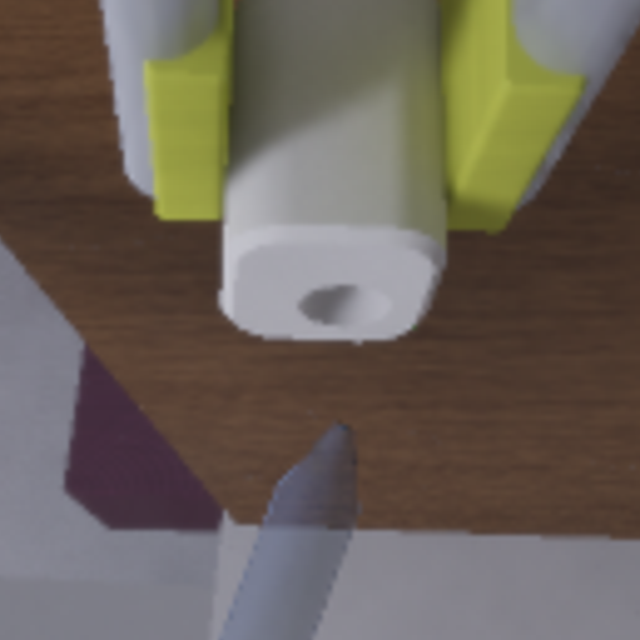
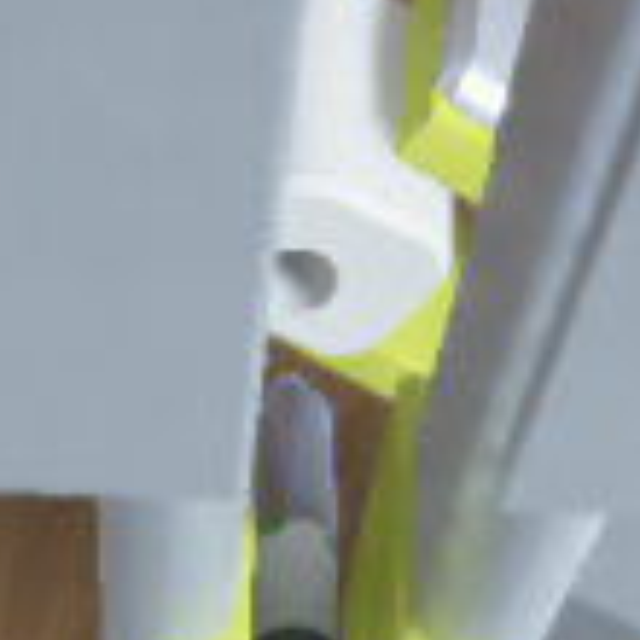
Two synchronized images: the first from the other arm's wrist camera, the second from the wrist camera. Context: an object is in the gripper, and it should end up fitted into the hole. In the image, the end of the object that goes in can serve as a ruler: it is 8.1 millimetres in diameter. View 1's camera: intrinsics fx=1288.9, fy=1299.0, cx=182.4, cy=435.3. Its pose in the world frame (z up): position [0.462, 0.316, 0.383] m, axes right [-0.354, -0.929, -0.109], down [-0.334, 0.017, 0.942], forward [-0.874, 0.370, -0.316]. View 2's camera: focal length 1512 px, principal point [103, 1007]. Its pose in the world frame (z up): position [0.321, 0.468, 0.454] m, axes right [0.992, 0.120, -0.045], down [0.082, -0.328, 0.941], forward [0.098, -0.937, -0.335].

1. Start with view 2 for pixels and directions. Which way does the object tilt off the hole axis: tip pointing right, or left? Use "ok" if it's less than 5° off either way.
ok

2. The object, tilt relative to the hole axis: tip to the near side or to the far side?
far side

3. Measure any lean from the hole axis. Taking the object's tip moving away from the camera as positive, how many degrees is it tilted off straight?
22°
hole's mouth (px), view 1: [344, 306]
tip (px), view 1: [345, 427]
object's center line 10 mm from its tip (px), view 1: [308, 526]
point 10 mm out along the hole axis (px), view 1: [344, 402]
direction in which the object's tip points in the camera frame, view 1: [0.36, -0.92, 0.13]
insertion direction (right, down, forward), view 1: [0.05, -0.94, 0.34]
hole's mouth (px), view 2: [294, 282]
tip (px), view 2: [289, 382]
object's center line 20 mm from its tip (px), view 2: [290, 497]
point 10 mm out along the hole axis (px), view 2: [292, 363]
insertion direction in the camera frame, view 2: [0.06, -0.96, 0.27]
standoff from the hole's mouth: 0.012 m
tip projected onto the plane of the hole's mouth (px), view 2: [291, 282]
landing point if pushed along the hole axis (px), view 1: [345, 308]

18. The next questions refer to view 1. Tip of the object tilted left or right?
Right
